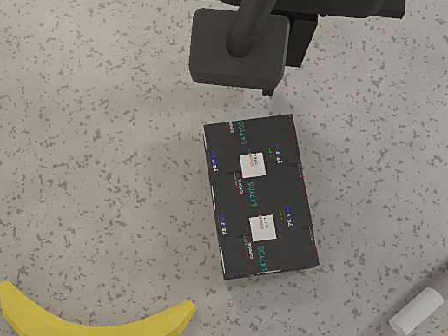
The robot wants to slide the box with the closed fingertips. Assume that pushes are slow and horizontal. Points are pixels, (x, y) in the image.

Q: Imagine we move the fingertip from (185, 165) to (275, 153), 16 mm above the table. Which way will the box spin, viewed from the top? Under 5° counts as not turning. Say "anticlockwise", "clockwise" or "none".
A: clockwise
